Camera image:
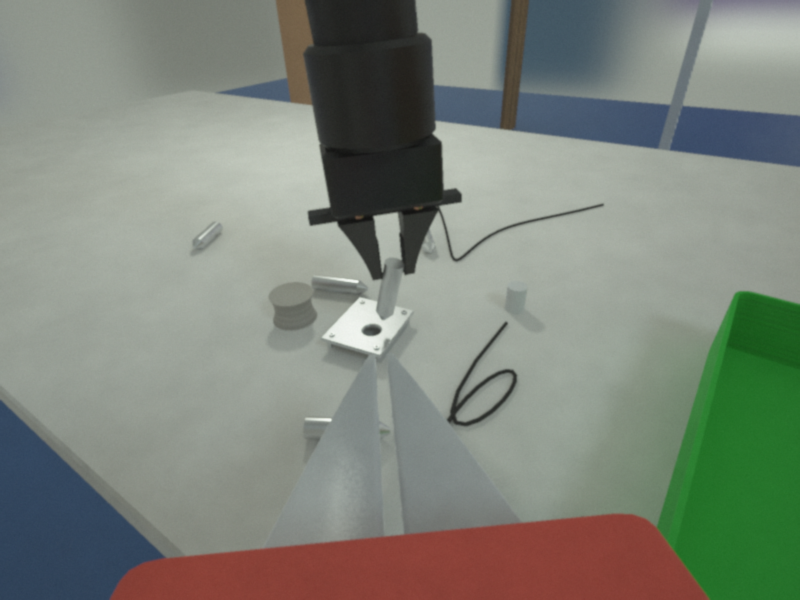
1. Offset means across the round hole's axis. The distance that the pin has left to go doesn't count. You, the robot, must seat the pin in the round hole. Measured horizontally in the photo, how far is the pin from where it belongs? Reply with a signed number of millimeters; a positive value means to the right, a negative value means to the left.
+8.5 mm

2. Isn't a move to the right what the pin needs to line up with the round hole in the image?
No

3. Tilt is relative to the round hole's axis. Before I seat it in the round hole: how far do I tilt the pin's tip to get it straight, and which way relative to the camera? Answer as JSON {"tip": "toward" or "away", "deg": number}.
{"tip": "toward", "deg": 6}

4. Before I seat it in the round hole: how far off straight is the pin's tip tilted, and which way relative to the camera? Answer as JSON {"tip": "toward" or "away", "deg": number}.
{"tip": "away", "deg": 6}

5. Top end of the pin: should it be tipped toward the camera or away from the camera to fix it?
away

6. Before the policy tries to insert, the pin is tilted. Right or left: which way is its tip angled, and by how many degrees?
Left, 11 degrees
